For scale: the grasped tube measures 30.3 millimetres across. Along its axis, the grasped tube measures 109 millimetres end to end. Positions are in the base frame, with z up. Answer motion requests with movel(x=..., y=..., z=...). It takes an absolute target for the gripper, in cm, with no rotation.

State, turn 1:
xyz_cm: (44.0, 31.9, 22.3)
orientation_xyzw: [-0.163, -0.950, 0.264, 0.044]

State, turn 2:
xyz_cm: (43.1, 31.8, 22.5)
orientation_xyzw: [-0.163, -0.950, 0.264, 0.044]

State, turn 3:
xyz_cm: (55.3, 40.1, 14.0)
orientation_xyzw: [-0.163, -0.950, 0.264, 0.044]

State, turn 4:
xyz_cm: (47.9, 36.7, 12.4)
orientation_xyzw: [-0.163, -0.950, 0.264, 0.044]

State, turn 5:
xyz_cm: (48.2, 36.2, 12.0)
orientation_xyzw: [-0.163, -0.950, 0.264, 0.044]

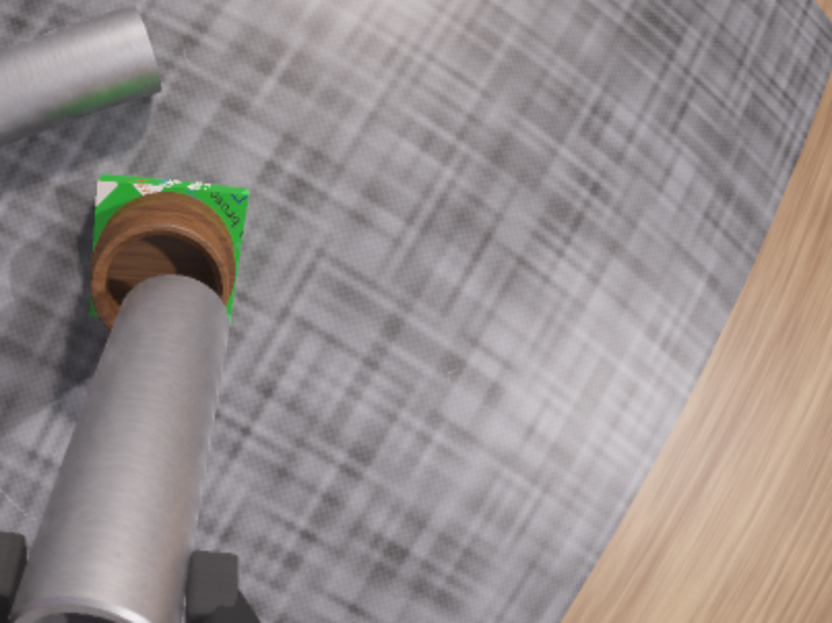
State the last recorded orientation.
[-0.163, -0.950, 0.264, 0.044]
